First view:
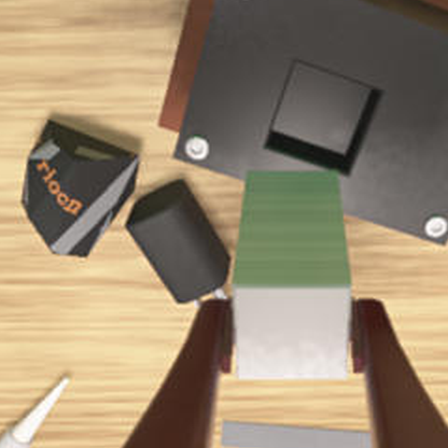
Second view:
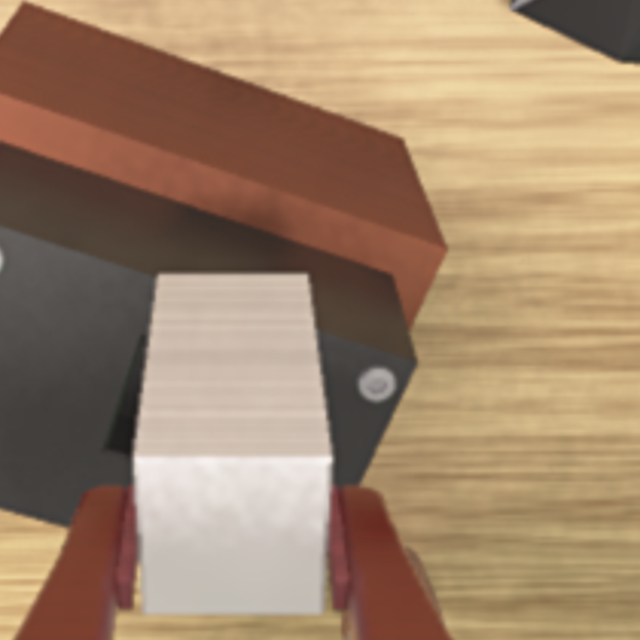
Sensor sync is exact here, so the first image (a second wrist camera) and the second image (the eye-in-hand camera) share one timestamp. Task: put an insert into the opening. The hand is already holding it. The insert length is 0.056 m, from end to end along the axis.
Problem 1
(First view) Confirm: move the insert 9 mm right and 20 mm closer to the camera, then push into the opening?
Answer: Not yet. Roll the insert 19° clockwise, as seen from its tail end. Then make that move, and guide it straight in.
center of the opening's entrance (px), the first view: [322, 120]
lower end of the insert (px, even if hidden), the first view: [291, 211]
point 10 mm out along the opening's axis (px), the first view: [324, 133]
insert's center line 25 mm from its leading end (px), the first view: [291, 258]
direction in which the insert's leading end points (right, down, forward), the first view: [0.00, -0.56, 0.83]
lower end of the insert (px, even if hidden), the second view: [232, 341]
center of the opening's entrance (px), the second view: [187, 416]
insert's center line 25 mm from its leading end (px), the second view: [232, 417]
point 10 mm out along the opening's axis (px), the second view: [185, 444]
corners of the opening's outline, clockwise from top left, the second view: [143, 339], [272, 380], [228, 487], [106, 451]
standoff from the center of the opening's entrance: 12 mm
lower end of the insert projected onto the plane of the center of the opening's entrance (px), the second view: [232, 310]
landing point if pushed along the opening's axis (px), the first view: [292, 192]
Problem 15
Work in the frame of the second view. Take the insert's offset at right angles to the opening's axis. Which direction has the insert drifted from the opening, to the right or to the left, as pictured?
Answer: It has drifted to the right.
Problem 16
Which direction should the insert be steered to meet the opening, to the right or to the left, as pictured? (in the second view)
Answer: It should be steered to the left.
